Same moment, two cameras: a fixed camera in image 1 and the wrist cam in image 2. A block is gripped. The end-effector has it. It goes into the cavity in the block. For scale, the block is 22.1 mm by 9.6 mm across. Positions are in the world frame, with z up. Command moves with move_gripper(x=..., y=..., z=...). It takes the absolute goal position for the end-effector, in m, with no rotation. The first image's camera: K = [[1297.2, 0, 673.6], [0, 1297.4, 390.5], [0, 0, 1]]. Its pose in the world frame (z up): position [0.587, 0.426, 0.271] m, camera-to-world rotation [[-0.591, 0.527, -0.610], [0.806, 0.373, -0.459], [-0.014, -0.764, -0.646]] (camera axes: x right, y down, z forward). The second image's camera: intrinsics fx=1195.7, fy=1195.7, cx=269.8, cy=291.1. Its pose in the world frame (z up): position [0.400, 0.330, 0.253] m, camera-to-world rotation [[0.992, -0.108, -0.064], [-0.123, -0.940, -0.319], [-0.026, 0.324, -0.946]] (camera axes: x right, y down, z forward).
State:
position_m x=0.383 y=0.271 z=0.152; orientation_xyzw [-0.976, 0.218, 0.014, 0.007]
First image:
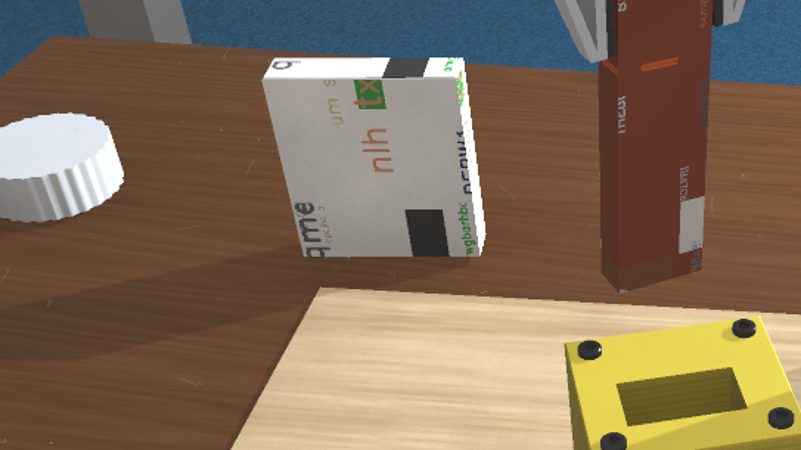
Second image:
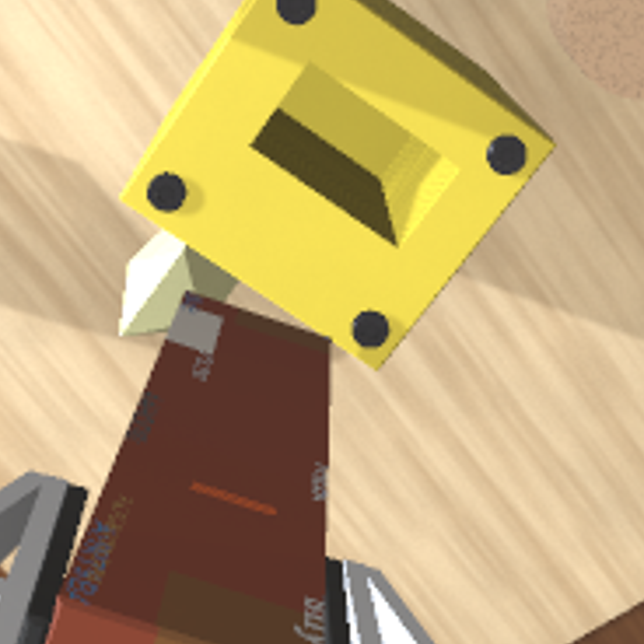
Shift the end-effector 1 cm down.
move_gripper(x=0.383, y=0.271, z=0.142)
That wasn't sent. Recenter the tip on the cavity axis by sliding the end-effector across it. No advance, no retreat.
move_gripper(x=0.401, y=0.293, z=0.152)
